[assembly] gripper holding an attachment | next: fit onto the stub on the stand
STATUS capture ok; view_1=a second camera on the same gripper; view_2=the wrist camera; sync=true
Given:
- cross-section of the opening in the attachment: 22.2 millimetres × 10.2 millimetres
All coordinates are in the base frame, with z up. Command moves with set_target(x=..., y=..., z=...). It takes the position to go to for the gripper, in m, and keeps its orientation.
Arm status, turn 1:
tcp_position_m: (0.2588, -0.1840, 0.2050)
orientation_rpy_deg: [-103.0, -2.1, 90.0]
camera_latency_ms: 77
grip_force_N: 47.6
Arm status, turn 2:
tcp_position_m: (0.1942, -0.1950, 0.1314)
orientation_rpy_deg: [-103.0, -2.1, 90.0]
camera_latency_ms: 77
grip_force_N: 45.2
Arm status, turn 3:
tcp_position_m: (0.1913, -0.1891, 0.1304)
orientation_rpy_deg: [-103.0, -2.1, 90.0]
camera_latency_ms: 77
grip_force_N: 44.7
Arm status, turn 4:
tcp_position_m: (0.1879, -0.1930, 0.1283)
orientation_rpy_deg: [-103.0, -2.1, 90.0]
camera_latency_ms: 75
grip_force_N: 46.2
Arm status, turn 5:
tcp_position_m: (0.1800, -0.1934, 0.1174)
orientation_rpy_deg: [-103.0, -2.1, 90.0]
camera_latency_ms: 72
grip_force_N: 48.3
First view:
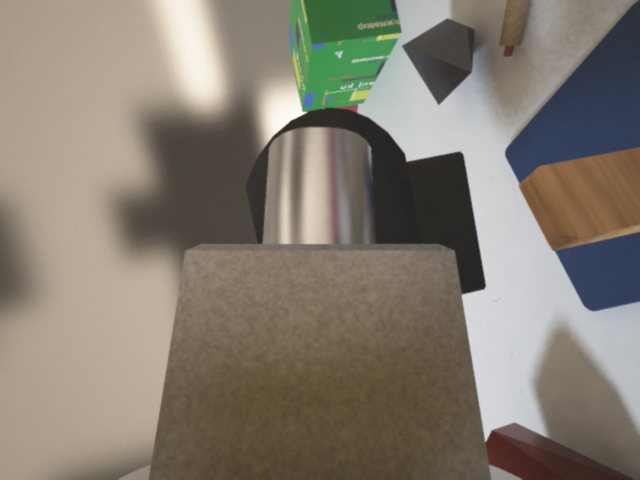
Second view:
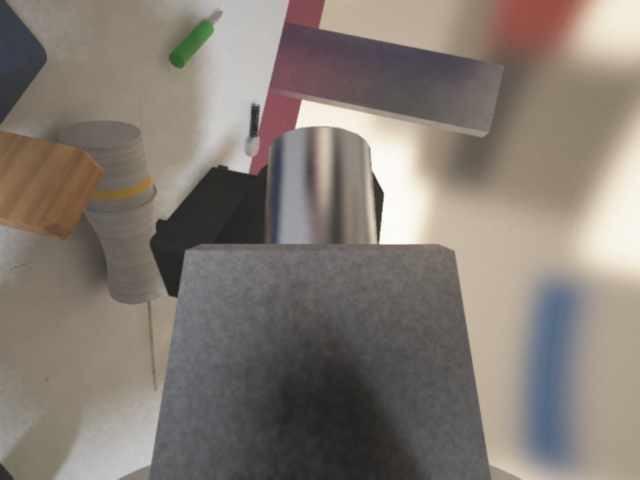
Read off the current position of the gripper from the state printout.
(0.1800, -0.1934, 0.1174)
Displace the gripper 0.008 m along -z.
set_target(x=0.1800, y=-0.1934, z=0.1094)
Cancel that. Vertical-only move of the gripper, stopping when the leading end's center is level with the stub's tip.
set_target(x=0.1800, y=-0.1934, z=0.0897)
